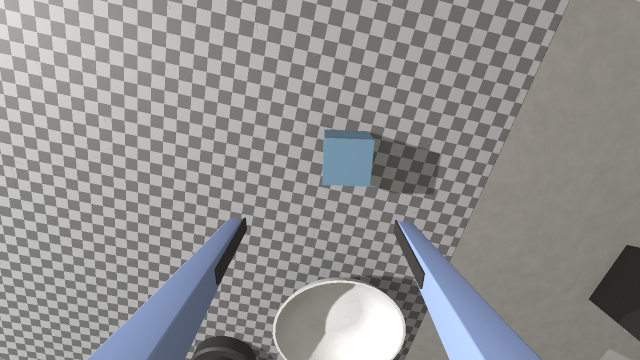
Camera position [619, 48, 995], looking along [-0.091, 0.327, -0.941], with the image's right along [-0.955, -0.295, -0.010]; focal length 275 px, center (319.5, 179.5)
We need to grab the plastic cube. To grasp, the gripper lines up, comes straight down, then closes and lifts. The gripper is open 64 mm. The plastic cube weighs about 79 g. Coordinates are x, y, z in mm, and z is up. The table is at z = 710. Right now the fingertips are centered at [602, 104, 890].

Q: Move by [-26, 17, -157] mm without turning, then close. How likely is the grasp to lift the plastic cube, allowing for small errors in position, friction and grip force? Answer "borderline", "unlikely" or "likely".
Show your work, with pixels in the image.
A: Open fingertips: [309, 167] and [373, 168]
Their height above the table: 22 mm
Way in: clear.
The fingers overlap it by 22 mm from their tips.
Width at the pads: 44 mm
Once gripped, the pads press on it head-on.
Weight: about 79 g
Center of mass: [345, 156], 12 mm horizontally from the middle of where it's gripped
The pads can hold that.
Answer: likely
